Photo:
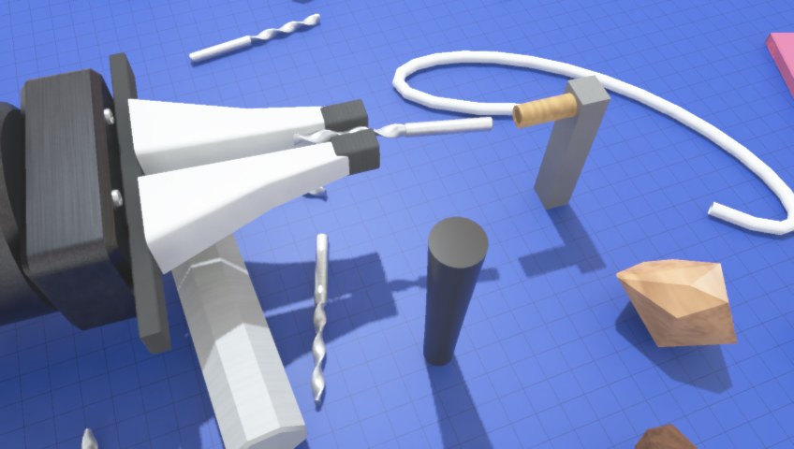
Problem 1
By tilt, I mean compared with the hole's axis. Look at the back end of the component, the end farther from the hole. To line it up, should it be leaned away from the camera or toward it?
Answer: Toward it

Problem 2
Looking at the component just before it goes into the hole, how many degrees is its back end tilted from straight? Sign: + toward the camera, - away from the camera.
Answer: -5°

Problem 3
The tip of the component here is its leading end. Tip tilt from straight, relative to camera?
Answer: 5° toward the camera.

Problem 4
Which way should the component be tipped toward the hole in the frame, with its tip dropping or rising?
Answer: rising

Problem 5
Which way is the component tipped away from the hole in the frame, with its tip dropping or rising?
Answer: dropping

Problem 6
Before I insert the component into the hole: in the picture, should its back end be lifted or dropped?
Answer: Dropped
